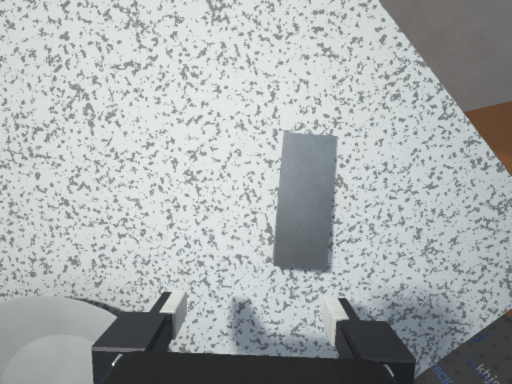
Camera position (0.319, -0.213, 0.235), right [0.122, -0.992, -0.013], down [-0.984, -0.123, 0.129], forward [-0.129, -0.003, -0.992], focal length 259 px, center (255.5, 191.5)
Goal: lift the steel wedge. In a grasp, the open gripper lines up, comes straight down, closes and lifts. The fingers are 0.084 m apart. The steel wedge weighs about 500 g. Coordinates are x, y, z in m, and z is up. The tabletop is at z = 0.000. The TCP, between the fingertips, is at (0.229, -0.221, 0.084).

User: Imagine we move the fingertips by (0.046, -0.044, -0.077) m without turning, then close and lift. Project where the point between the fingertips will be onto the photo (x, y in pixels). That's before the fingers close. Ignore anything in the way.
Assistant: (310, 215)

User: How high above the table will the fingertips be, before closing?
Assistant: 0.008 m

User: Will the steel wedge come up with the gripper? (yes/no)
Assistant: yes

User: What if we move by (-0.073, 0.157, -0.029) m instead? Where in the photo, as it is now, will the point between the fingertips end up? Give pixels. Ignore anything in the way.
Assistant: (40, 347)

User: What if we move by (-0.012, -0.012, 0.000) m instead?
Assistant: (270, 325)
